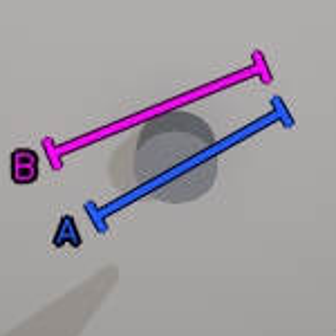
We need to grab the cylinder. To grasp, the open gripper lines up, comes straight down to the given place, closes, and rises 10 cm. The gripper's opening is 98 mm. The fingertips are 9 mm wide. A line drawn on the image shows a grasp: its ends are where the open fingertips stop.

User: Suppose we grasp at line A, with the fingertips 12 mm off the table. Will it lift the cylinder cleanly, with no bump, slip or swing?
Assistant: Yes.
